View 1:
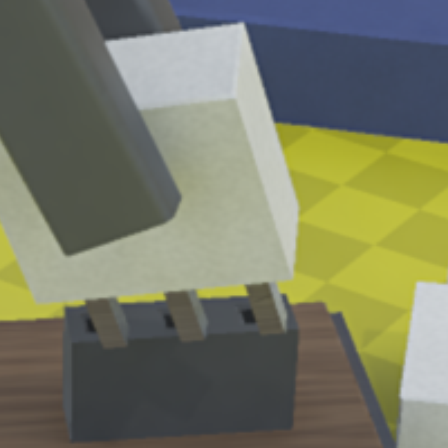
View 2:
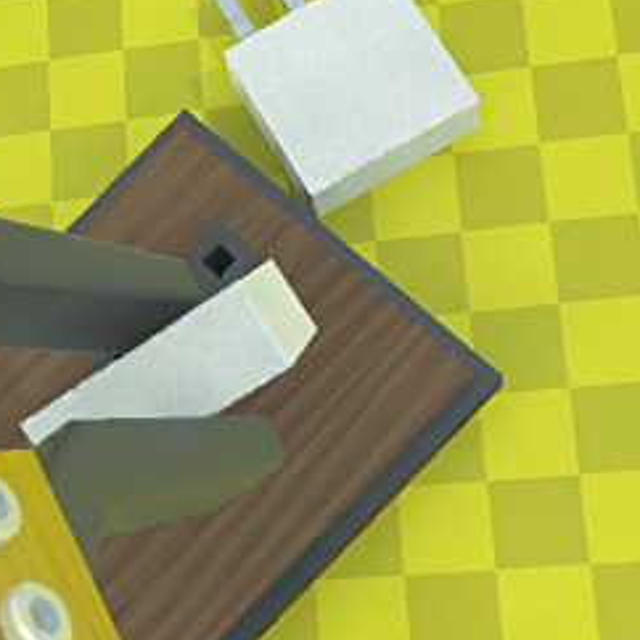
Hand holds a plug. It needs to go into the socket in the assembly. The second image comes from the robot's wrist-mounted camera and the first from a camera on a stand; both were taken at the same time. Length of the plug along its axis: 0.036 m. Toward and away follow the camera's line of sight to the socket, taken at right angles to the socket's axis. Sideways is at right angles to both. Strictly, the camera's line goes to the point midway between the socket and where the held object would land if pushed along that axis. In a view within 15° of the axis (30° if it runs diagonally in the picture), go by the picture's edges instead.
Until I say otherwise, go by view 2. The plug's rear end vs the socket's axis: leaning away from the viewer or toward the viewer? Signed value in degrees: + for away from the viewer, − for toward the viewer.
-21
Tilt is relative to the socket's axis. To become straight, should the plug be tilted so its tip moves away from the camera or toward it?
It should be tilted so its tip moves toward the camera.
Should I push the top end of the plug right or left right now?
Right
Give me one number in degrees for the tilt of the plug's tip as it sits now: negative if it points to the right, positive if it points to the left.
-13°
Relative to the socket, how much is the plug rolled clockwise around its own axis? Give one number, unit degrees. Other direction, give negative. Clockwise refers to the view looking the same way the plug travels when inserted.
16
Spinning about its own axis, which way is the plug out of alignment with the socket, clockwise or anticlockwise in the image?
It's out clockwise.
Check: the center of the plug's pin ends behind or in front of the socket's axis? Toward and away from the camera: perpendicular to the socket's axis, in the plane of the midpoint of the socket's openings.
in front
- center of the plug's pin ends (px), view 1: (194, 331)
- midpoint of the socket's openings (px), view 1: (180, 317)
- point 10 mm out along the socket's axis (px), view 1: (183, 231)
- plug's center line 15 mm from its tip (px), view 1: (157, 232)
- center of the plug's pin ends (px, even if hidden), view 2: (216, 340)
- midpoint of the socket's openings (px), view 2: (173, 306)
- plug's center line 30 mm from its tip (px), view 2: (165, 384)
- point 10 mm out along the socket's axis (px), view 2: (157, 280)
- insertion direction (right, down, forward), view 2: [0.21, 0.23, 0.95]
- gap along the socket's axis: 3.1 mm
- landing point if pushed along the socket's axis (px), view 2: (220, 347)
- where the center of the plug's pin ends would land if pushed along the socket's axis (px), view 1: (193, 357)
